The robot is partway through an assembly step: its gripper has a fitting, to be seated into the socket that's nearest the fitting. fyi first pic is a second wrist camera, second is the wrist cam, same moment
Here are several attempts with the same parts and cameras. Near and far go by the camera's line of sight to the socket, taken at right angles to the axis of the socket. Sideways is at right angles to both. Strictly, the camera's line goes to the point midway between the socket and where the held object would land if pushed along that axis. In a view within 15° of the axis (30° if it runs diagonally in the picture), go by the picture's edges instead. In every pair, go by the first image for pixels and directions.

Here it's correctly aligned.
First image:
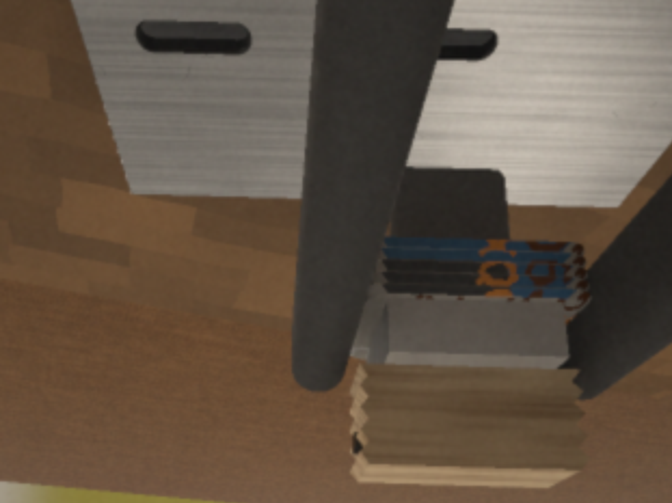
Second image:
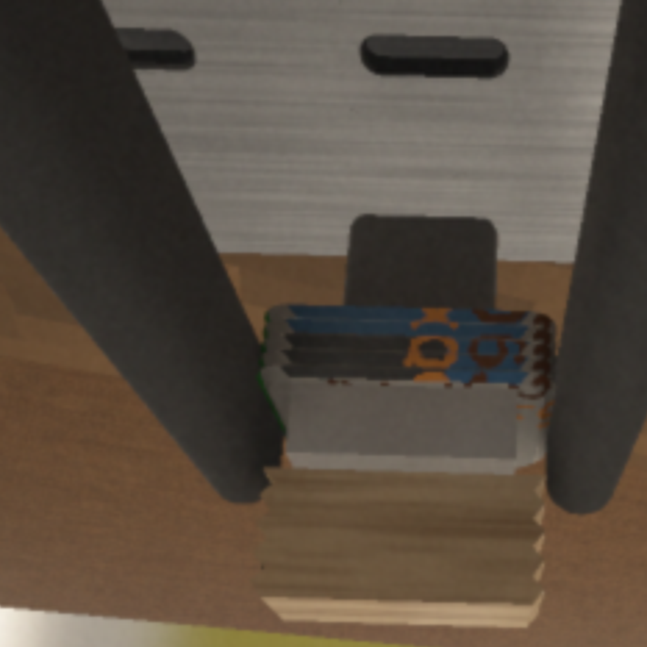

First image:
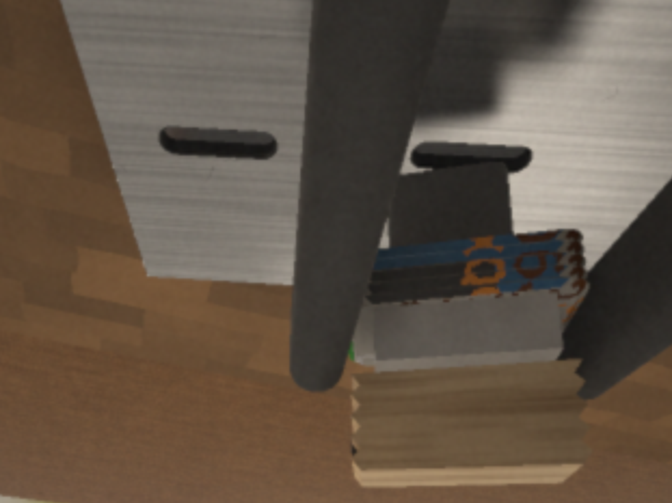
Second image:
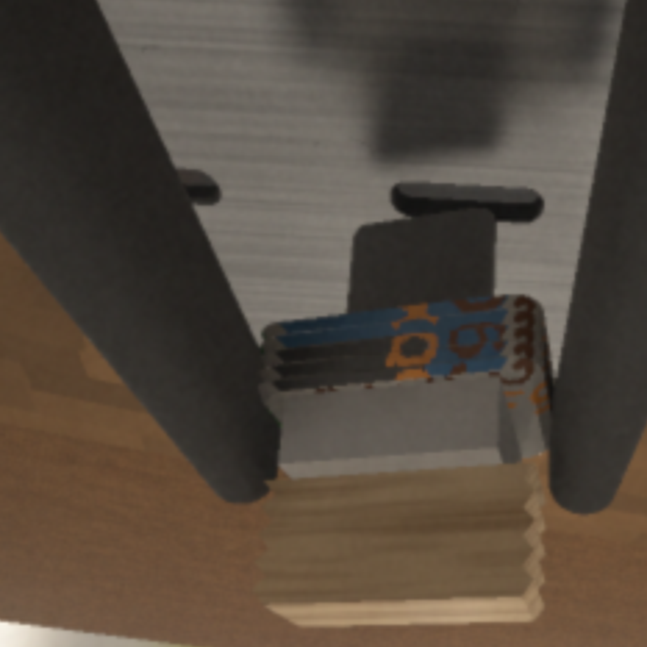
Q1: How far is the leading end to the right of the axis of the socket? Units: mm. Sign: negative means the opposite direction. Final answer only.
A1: -4.9
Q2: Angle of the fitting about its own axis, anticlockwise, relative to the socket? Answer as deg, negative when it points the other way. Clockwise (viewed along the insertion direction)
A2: 12
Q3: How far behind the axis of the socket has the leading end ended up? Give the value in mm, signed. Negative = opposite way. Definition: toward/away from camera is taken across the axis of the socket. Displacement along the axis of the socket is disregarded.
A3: -4.4
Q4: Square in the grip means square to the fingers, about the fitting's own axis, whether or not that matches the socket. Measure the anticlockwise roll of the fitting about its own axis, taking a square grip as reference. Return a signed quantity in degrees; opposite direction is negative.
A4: 12
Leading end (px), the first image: x=446, y=176

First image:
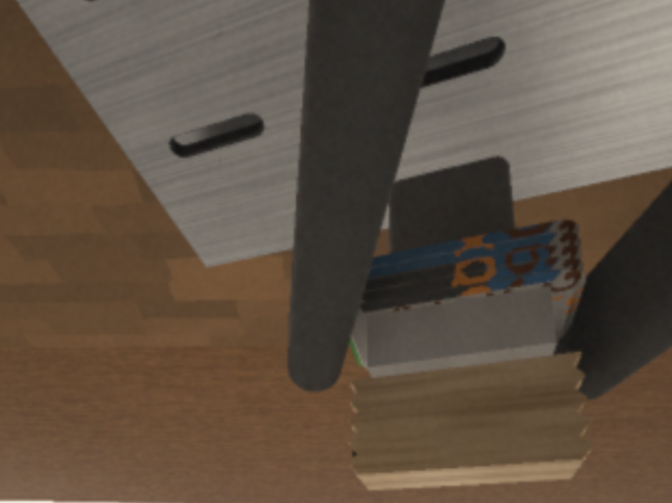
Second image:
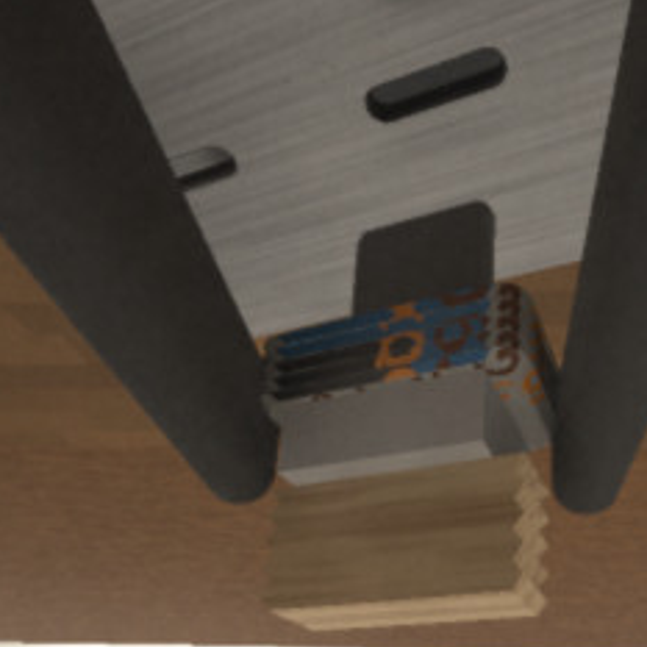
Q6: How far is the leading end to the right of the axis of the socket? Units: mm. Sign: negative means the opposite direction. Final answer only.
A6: -0.2
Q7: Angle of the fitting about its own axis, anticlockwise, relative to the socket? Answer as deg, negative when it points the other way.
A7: 0
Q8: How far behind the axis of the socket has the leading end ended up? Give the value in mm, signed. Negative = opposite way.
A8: 0.1
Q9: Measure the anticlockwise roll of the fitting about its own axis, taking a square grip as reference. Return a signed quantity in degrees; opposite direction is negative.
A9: 20
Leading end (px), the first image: x=446, y=176

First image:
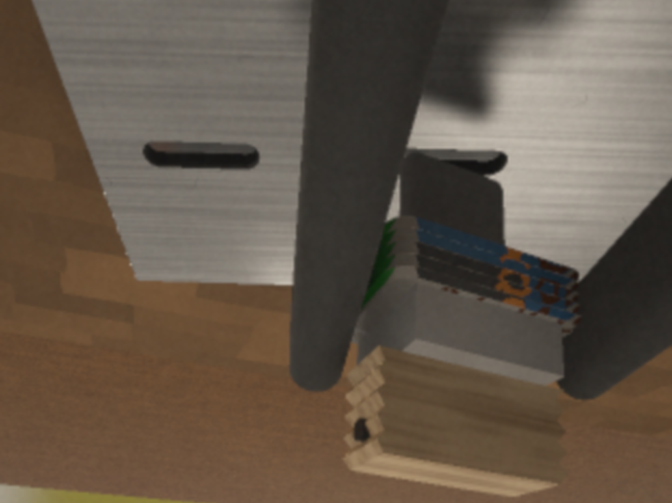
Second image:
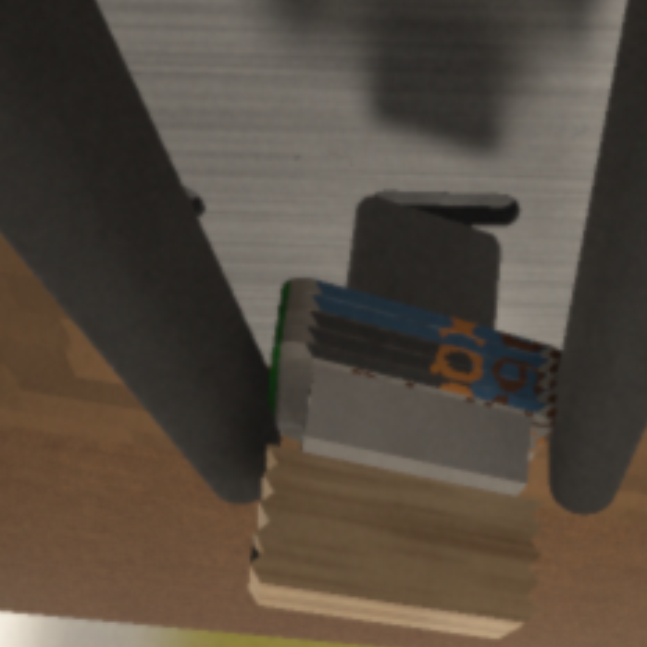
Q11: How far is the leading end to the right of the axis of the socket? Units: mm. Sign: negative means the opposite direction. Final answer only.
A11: 0.8
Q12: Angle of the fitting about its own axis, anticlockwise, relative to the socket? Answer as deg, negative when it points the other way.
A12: -18
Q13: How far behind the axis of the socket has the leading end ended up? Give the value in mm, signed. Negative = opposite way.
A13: -6.2
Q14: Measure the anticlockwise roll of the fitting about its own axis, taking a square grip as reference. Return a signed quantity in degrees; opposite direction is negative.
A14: -18
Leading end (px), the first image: x=452, y=175

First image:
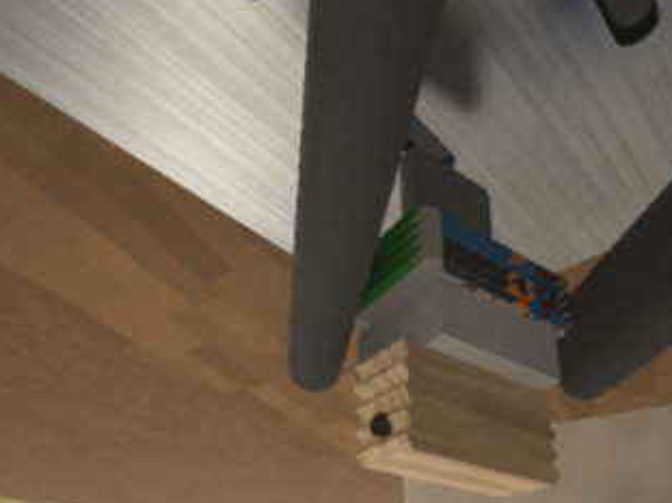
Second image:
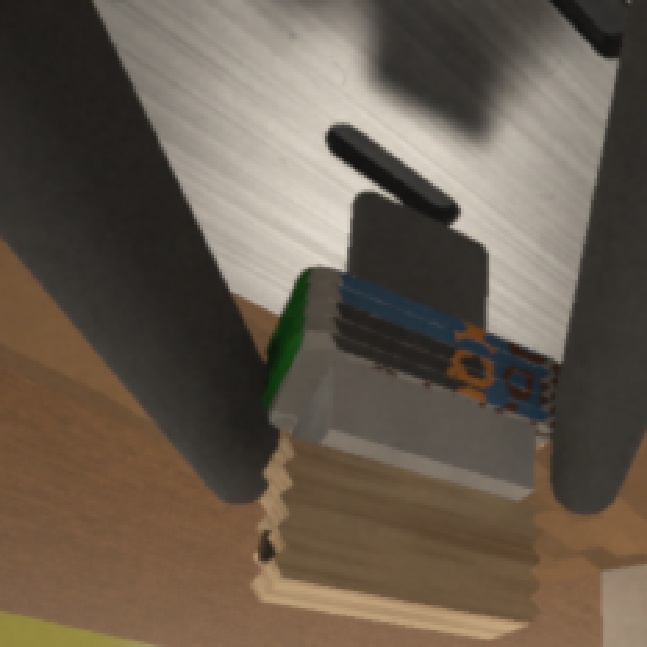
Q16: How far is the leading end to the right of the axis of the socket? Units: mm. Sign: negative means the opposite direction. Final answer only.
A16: 5.7
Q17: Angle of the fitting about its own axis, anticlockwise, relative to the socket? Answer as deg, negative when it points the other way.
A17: 11
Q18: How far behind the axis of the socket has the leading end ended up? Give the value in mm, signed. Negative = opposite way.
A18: -0.6
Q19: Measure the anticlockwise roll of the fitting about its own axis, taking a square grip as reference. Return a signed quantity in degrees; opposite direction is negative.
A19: -30
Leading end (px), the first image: x=445, y=176
